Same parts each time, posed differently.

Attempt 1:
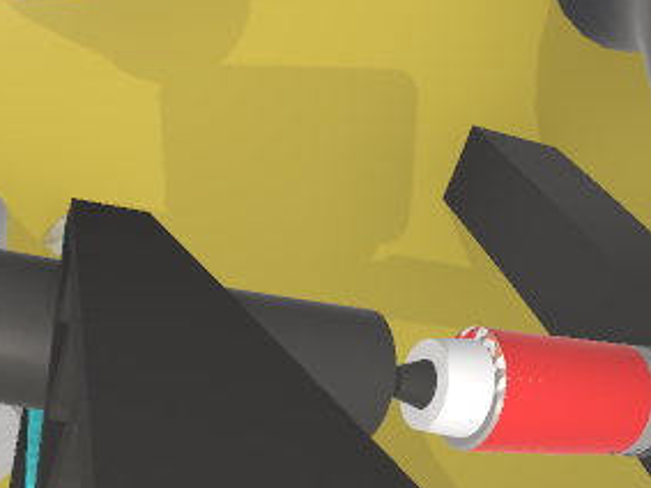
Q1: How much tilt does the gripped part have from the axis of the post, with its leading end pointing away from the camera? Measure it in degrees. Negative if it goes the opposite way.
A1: 0
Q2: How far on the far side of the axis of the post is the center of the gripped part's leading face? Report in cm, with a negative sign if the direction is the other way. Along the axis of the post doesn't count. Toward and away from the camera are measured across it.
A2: 0.0
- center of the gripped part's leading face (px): (361, 377)

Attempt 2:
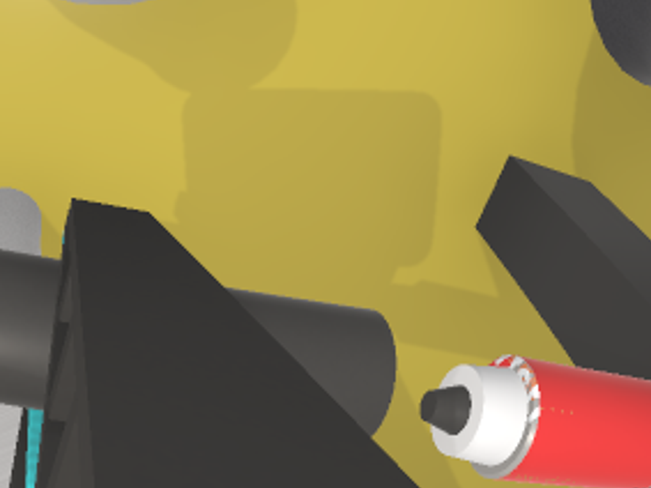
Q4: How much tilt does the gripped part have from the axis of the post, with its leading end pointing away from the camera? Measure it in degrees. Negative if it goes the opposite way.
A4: 1
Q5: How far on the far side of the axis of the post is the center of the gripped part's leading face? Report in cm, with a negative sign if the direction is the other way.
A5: 0.2
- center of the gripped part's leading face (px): (361, 377)

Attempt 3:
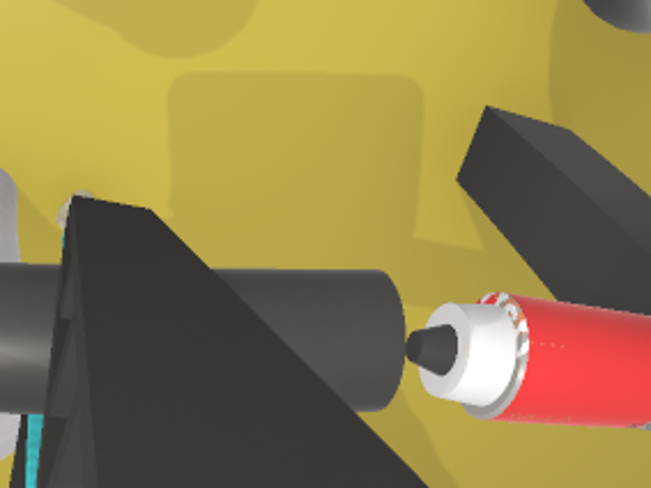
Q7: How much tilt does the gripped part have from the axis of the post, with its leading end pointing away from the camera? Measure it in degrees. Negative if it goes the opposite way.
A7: -5
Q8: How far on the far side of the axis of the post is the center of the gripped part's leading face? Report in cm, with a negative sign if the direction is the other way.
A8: 0.0
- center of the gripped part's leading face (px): (377, 340)

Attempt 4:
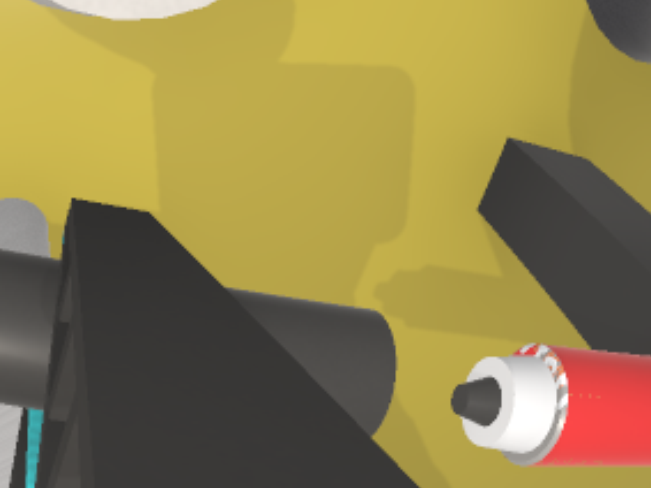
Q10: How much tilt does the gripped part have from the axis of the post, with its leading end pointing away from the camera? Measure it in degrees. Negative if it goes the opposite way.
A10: 0
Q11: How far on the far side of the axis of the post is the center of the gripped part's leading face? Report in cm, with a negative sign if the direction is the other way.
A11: 0.2
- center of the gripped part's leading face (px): (361, 377)

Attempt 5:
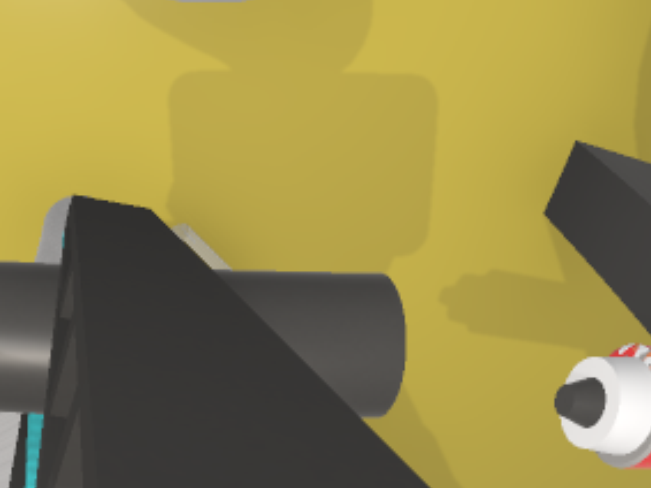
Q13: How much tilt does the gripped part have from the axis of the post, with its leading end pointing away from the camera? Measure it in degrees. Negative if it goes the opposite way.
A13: -7
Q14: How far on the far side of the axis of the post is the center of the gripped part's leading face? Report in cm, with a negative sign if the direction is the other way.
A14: 0.5
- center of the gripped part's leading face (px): (379, 345)

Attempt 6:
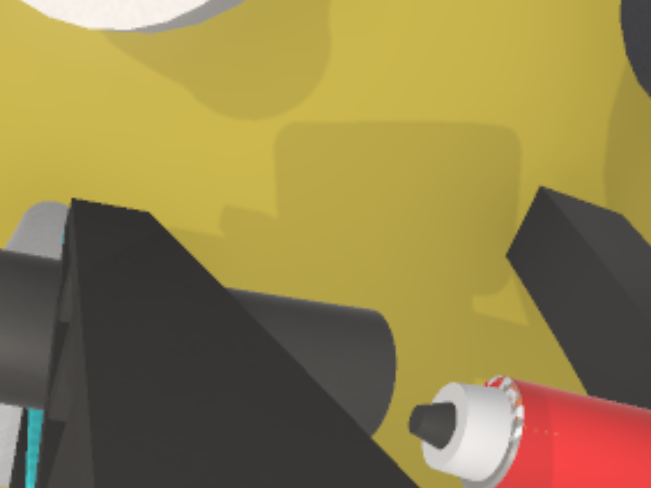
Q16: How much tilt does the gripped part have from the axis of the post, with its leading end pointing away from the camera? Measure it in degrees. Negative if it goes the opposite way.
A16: 6
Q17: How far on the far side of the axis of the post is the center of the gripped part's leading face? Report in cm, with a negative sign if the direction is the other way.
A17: -0.4
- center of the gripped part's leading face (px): (361, 377)

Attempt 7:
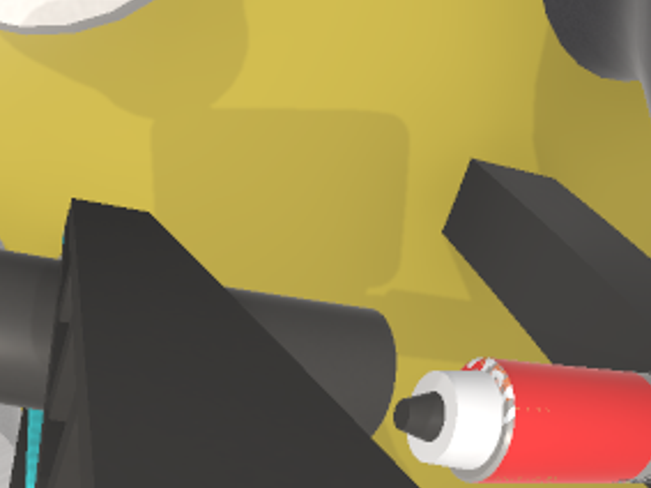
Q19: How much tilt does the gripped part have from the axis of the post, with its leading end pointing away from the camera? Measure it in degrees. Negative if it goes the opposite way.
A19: 0
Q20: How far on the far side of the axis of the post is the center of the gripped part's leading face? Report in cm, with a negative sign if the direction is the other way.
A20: 0.1
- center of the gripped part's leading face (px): (362, 376)

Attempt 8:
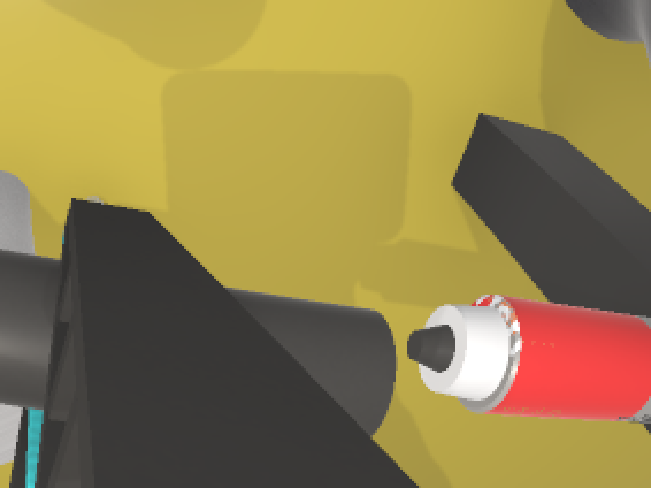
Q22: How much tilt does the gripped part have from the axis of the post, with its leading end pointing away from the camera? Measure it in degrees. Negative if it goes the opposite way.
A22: 0
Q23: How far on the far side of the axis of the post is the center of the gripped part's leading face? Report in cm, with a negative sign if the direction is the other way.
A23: -0.4
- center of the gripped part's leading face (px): (361, 377)
